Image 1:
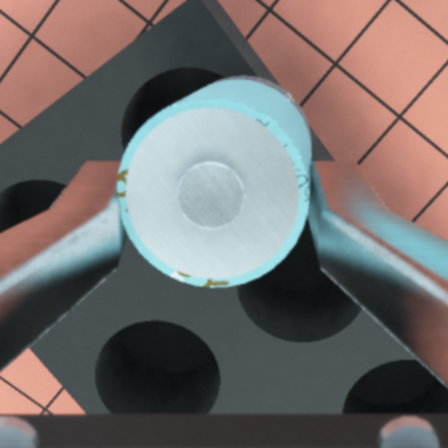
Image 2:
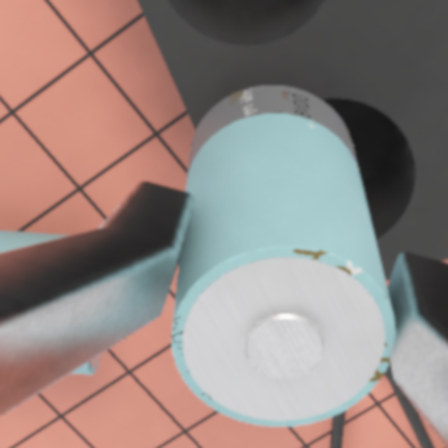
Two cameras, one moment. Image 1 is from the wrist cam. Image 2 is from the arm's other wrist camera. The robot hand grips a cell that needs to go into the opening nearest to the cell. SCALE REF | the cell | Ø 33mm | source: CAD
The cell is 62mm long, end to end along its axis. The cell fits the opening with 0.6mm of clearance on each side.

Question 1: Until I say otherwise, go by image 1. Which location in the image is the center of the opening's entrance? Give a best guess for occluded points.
[189, 136]
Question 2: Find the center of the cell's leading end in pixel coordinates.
[243, 143]
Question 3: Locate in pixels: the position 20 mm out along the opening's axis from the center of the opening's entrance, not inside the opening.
[181, 156]
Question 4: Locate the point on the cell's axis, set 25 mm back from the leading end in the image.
[233, 160]
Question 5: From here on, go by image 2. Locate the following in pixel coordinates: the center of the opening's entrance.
[333, 178]
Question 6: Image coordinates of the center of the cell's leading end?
[271, 161]
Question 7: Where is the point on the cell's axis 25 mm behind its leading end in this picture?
[275, 222]
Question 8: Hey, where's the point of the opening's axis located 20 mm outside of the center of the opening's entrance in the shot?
[339, 216]
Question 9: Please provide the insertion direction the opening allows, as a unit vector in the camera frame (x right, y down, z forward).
[-0.03, -0.42, 0.91]
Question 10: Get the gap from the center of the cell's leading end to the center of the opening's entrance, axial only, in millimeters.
2.7 mm
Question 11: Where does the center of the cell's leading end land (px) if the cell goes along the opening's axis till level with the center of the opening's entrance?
[271, 156]
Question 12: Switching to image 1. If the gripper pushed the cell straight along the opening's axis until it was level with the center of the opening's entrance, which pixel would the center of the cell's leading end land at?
[243, 141]
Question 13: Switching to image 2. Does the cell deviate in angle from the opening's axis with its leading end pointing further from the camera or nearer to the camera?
Nearer
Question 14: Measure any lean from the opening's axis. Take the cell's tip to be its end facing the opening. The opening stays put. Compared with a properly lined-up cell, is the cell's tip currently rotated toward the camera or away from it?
The tip is rotated 6° toward the camera.
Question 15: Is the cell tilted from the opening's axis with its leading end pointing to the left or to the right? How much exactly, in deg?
Left, 1°
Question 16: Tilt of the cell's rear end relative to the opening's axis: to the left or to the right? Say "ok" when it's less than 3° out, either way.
ok
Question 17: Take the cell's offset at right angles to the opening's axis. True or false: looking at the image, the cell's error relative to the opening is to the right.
False
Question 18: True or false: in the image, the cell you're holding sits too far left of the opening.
True
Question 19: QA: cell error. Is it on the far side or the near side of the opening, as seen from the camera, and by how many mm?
Near side, 5.7 mm
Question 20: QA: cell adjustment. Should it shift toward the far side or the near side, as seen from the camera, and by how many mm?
Far side, 5.7 mm
